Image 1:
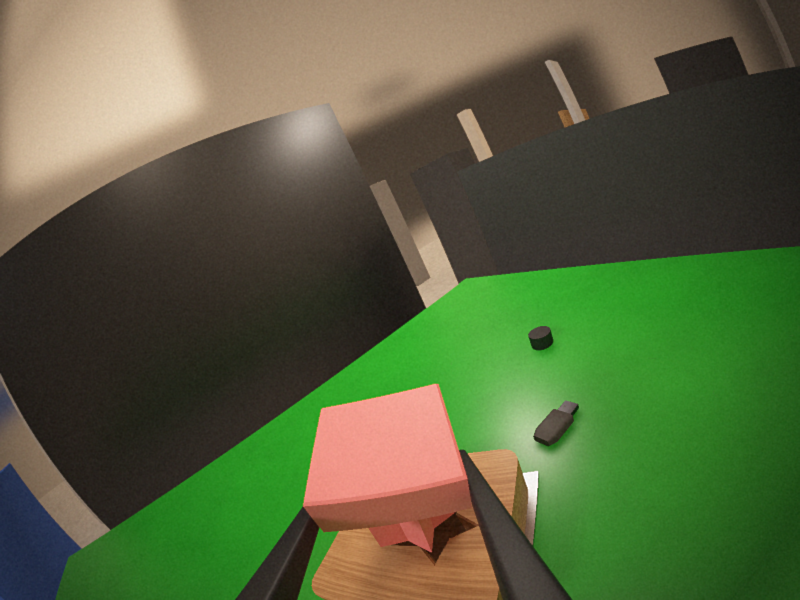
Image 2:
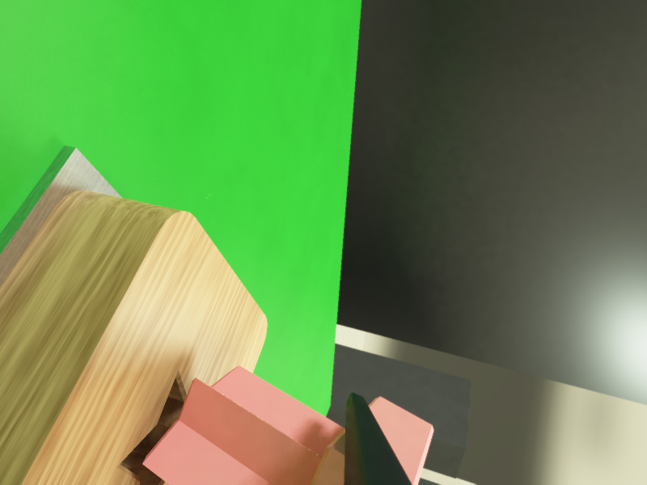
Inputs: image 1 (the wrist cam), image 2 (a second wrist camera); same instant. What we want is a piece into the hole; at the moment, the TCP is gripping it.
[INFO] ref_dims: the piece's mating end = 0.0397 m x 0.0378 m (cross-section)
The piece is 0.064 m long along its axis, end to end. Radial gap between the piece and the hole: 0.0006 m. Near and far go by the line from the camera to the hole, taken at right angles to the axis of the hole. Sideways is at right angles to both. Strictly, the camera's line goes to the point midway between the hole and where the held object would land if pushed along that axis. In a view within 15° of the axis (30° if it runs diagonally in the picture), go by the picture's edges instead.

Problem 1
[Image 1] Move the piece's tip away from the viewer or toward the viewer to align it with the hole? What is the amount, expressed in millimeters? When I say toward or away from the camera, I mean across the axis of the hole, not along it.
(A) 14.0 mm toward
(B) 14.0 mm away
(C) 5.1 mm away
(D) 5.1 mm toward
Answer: D
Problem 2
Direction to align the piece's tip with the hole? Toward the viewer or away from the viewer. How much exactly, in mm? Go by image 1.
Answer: Toward, 5.1 mm
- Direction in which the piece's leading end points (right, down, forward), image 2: [-0.86, -0.38, 0.34]
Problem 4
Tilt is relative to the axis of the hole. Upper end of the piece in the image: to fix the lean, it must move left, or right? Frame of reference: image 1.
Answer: left
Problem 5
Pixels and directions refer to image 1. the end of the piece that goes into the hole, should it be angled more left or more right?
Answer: right
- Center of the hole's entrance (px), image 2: [169, 443]
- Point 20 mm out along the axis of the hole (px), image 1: [417, 504]
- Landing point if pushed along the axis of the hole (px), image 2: [179, 414]
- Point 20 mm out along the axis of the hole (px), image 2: [228, 465]
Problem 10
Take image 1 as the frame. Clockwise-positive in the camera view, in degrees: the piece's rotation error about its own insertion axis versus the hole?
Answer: -23.6°
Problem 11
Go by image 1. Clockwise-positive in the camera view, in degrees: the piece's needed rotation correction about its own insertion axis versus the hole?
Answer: 23.6°
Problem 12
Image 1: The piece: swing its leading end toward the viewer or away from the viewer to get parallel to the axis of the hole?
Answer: Toward
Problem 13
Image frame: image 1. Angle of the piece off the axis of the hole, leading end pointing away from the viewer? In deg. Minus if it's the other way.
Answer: 9.3
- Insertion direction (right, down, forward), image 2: [-0.95, -0.20, 0.25]
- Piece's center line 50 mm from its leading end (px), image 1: [388, 461]
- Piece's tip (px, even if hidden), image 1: [413, 522]
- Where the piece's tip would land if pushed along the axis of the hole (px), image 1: [417, 527]
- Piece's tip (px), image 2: [193, 419]
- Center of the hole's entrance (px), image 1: [433, 525]
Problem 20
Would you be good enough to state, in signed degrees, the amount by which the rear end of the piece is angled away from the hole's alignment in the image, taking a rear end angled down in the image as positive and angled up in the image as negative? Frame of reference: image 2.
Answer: +12.5°
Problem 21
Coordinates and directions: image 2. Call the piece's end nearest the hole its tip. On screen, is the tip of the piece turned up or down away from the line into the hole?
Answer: up
